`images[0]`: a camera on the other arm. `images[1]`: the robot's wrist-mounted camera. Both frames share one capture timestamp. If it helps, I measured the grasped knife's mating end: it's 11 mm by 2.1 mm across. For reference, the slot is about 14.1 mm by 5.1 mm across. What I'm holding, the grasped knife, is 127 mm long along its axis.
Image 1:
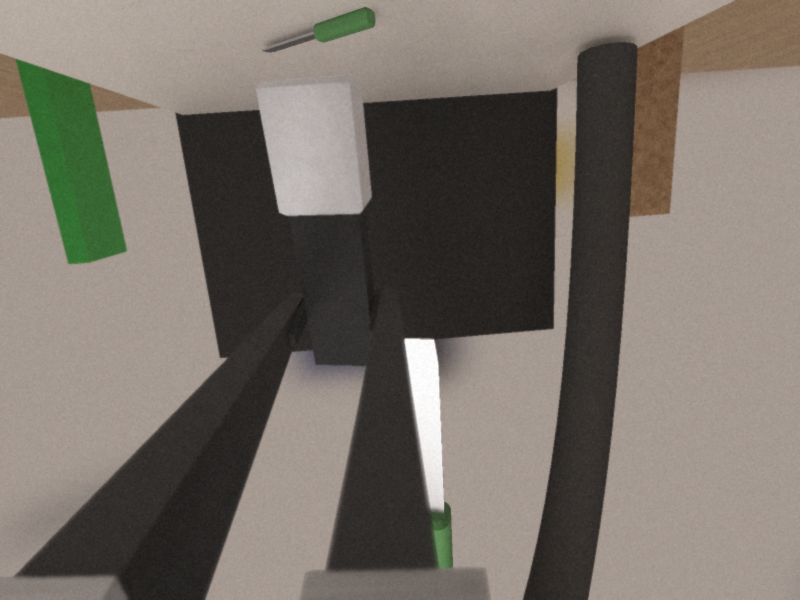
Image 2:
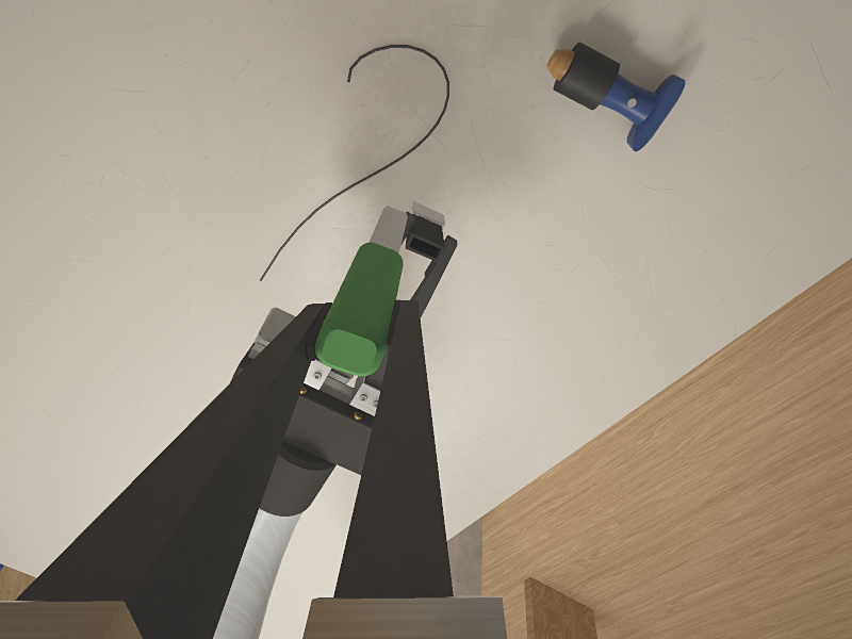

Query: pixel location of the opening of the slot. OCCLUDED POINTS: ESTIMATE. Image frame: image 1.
(348, 357)
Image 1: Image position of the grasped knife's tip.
(418, 338)
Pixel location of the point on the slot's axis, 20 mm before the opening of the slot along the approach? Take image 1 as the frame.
(356, 412)
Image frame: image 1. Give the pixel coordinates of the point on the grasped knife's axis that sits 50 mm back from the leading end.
(426, 467)
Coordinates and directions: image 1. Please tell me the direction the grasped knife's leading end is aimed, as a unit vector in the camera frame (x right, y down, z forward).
[-0.07, -0.91, -0.40]
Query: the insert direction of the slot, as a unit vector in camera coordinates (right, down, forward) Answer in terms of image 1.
[-0.07, -0.89, -0.45]
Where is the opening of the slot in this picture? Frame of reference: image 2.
(425, 248)
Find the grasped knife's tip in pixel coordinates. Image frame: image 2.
(396, 210)
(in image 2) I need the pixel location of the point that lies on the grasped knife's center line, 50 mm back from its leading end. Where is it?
(385, 244)
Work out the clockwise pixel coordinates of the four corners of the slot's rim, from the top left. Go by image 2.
(413, 237), (441, 249), (436, 258), (408, 247)
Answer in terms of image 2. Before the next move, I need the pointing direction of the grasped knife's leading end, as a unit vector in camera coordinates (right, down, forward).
[0.03, -0.44, 0.90]
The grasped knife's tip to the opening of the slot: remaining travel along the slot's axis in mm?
0 mm
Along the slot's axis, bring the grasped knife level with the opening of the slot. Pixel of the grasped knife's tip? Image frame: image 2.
(396, 210)
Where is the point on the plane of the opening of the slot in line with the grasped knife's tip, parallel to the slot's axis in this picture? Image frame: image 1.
(418, 337)
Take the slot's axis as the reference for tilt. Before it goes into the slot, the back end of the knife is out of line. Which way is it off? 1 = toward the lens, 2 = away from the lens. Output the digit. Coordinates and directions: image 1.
1
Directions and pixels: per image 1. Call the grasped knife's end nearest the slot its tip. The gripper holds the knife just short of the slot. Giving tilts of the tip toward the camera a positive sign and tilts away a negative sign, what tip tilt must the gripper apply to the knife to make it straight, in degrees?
+3°
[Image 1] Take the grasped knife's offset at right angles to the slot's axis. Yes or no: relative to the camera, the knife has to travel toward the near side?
Yes
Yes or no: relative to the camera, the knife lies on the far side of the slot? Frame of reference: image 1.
Yes
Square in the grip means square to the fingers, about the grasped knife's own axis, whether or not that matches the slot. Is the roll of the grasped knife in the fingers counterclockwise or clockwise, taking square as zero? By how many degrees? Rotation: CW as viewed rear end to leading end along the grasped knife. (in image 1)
Clockwise, 25°
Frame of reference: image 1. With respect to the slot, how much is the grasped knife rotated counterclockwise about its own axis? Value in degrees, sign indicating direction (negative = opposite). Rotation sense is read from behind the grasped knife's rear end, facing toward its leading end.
2
